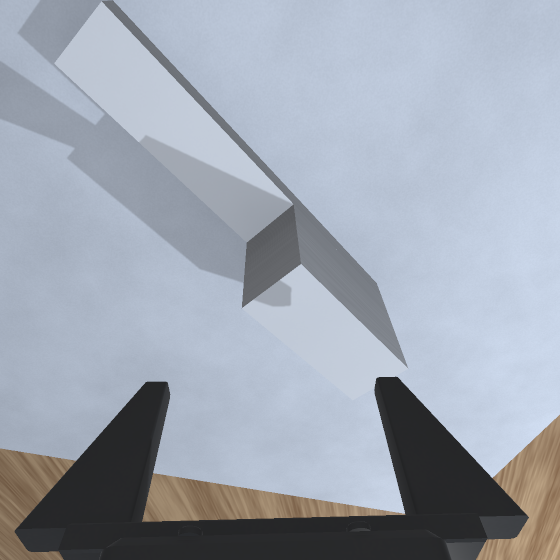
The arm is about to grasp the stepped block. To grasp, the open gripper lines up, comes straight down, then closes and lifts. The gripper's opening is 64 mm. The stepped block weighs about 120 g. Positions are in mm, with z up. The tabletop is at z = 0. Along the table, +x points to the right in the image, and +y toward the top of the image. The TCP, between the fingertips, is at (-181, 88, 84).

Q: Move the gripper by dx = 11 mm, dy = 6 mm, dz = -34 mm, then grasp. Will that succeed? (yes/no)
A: no
